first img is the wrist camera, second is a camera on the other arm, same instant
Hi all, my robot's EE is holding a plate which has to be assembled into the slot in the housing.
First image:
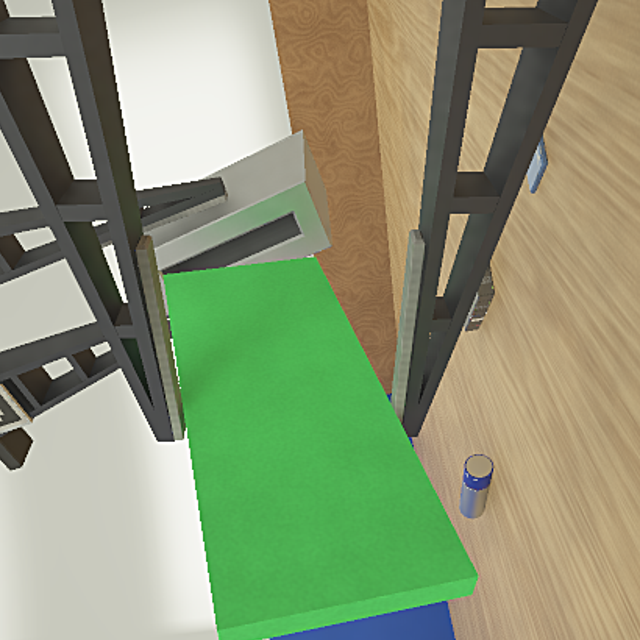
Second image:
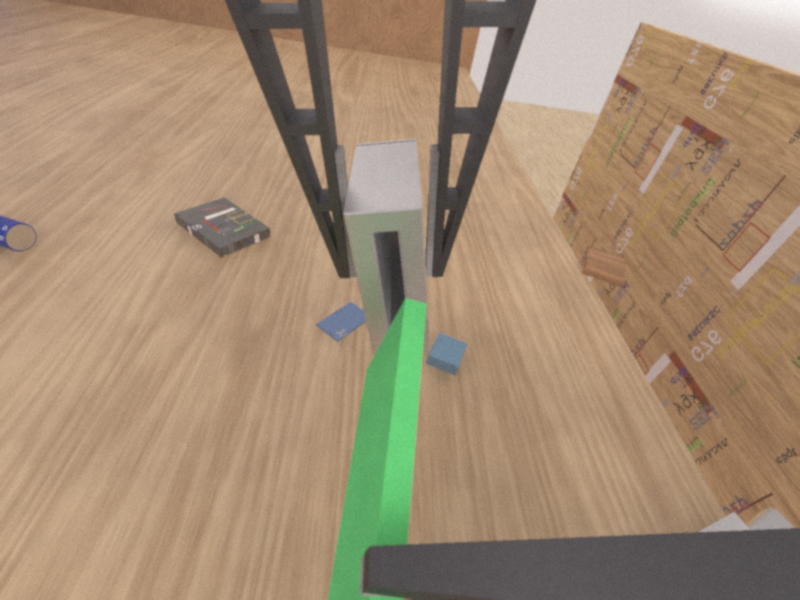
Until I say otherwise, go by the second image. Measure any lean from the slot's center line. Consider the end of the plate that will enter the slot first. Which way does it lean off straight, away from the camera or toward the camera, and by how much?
Toward the camera, 11°

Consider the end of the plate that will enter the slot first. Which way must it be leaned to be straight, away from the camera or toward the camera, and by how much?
Away from the camera, 11°

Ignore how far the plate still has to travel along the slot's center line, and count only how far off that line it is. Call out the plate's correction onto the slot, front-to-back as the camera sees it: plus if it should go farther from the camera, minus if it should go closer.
-4.0 mm

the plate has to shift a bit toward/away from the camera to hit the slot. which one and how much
toward, 4.0 mm

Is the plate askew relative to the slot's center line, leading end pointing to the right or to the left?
right

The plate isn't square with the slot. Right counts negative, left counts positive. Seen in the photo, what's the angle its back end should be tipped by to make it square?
-6°

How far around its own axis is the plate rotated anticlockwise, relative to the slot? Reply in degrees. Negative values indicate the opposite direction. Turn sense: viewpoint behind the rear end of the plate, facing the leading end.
-23

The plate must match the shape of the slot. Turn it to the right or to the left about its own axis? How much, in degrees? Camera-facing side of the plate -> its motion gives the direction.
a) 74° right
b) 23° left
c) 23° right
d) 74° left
b

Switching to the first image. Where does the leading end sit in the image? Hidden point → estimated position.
[241, 274]

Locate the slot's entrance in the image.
[229, 253]

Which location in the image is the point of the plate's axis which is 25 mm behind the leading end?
[259, 328]

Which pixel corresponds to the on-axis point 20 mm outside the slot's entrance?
[224, 289]

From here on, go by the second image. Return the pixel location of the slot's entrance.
[393, 293]

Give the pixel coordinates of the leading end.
[392, 340]

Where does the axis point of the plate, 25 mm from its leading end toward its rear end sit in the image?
[379, 437]

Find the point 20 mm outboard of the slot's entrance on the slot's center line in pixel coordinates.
[393, 348]

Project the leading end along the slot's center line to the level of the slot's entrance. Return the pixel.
[392, 304]

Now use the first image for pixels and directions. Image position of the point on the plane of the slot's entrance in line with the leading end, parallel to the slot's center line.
[244, 250]

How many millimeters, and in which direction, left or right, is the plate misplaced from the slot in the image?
3.6 mm, right

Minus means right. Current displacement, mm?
-3.6 mm
